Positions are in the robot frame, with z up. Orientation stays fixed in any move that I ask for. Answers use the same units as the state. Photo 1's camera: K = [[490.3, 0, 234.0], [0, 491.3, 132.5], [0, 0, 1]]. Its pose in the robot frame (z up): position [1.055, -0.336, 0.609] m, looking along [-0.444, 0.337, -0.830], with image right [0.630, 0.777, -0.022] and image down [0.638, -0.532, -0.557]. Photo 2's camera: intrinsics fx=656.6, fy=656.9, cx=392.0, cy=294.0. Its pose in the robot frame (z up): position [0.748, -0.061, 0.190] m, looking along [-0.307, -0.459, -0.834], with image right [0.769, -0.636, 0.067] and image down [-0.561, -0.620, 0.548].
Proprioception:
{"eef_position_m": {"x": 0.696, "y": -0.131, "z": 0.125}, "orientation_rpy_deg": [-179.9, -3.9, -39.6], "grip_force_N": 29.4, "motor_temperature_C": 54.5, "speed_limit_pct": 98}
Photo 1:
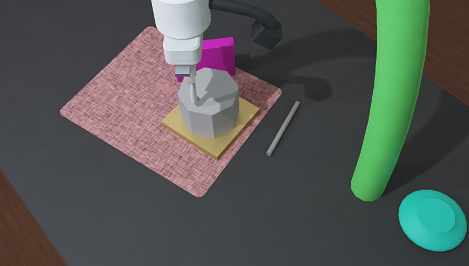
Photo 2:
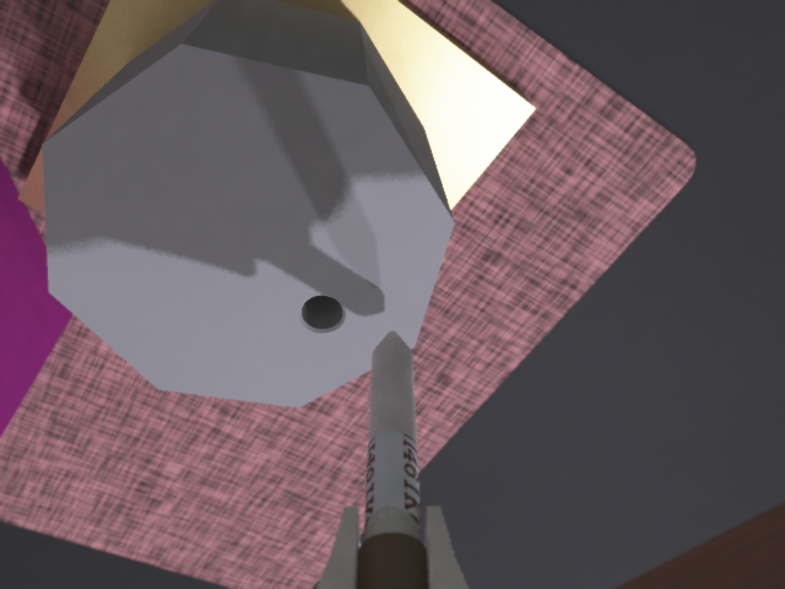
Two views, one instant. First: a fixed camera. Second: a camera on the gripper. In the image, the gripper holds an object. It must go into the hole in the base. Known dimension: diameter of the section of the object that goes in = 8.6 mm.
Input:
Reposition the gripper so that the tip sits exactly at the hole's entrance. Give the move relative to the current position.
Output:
{"x": -0.011, "y": 0.011, "z": -0.007}
